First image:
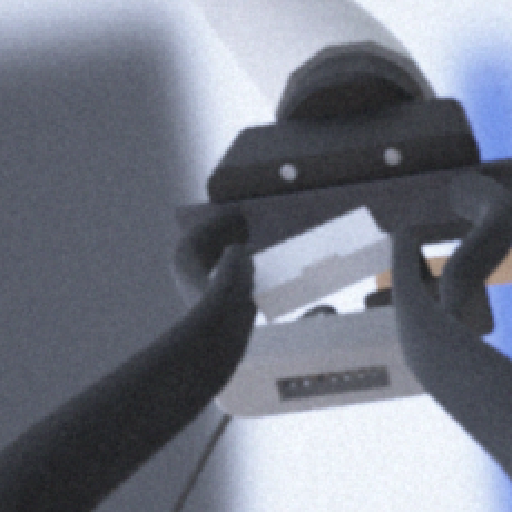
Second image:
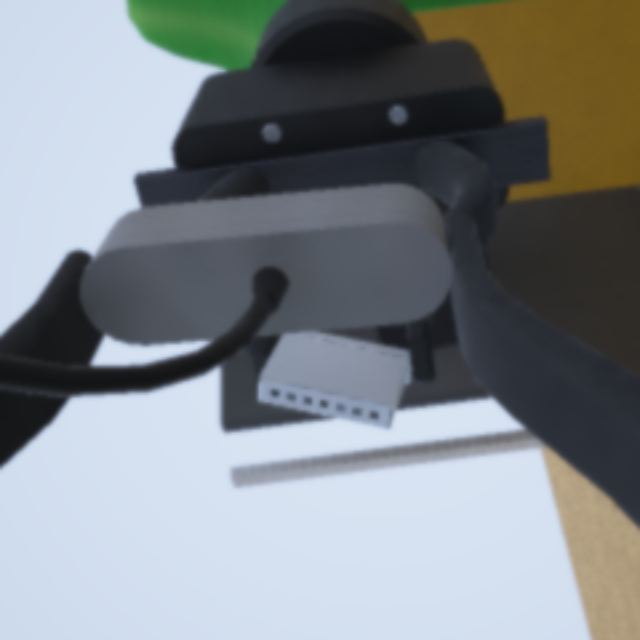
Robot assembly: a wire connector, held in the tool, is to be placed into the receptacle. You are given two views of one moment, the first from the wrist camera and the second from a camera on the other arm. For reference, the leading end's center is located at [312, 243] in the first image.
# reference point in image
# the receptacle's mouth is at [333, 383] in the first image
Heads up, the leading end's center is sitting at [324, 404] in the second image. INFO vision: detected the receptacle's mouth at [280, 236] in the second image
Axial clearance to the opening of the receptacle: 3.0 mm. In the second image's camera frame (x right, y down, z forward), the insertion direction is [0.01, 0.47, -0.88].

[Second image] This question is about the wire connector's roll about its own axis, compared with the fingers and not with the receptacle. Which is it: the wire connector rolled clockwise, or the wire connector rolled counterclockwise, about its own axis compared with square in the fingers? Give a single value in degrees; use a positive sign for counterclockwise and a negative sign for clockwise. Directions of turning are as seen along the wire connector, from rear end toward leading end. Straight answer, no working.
13

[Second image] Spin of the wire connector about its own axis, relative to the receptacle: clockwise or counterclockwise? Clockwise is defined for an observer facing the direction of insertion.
counterclockwise

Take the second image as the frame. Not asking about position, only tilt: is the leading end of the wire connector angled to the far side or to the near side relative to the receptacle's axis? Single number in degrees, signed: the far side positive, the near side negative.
6

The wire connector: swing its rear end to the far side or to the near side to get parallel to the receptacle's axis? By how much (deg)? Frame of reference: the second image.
far side, 6°

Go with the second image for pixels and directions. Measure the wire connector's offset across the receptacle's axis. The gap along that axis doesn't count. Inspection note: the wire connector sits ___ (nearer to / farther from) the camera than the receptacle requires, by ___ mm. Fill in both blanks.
Farther from, 32.2 mm

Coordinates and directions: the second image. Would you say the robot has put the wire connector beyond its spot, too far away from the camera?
Yes

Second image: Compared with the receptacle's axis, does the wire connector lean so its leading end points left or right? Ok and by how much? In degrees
left, 13°

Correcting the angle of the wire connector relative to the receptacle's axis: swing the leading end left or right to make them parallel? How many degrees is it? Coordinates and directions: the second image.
right, 13°

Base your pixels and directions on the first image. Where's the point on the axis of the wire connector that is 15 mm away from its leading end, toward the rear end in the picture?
[326, 276]

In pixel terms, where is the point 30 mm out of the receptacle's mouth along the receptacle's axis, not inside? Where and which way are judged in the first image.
[323, 474]

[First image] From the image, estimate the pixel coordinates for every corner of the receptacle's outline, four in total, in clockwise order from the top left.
[275, 379], [386, 364], [391, 386], [281, 401]

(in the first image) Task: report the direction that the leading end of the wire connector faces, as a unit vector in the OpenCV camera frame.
[-0.27, -0.45, 0.85]

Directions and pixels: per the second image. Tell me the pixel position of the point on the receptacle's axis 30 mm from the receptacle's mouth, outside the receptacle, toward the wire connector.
[293, 169]

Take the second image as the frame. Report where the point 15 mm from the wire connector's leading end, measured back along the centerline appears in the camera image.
[345, 355]

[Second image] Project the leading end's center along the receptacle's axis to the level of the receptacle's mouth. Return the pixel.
[323, 414]

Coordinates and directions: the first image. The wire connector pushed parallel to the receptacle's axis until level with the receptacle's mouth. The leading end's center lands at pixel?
[313, 237]

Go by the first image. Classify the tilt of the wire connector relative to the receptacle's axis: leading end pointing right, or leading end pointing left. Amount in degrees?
left, 14°

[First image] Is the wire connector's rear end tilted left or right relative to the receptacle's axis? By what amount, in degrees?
right, 14°
